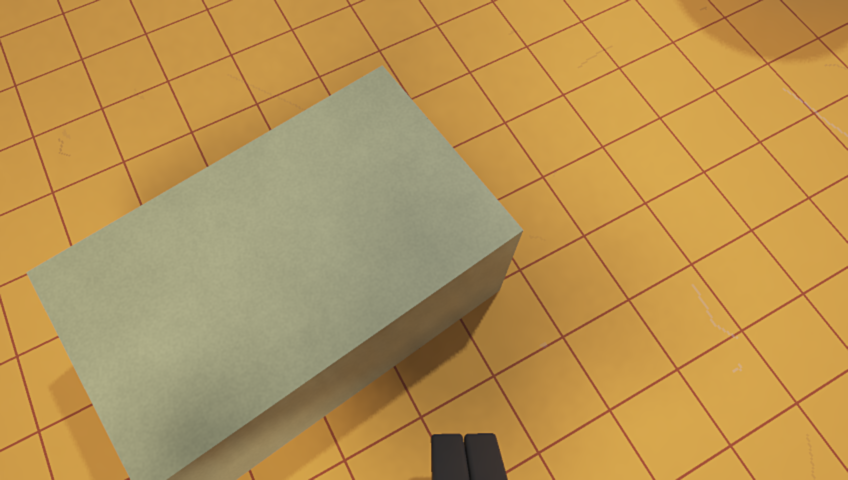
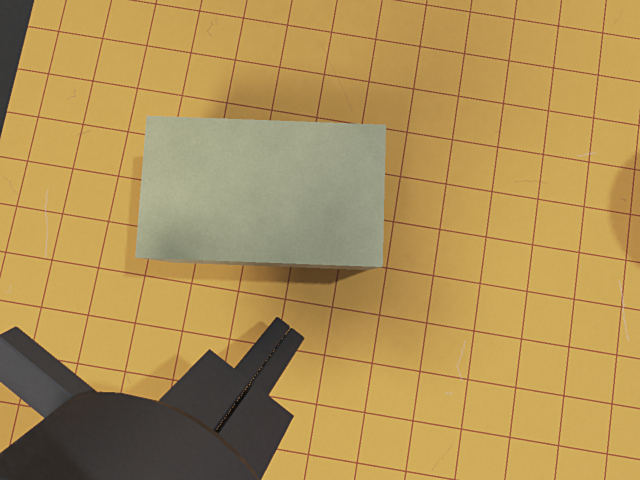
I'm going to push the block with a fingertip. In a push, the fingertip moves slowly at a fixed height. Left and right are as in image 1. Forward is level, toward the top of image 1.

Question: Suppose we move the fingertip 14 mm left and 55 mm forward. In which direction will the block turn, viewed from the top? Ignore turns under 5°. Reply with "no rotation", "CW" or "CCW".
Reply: CCW

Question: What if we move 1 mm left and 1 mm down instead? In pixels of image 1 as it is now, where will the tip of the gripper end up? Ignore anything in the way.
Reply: [457, 449]

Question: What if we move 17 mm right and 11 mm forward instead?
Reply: [526, 405]

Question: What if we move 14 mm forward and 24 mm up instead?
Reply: [468, 377]

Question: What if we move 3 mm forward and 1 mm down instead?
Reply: [462, 436]
